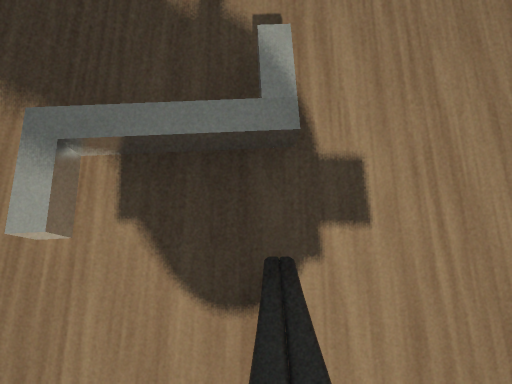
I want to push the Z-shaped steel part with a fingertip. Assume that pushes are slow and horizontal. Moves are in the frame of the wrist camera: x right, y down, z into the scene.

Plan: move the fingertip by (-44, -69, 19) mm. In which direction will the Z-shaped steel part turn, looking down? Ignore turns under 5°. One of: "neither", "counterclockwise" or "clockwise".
counterclockwise

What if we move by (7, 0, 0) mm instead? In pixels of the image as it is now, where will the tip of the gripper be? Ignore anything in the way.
(296, 260)

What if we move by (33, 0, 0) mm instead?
(357, 260)
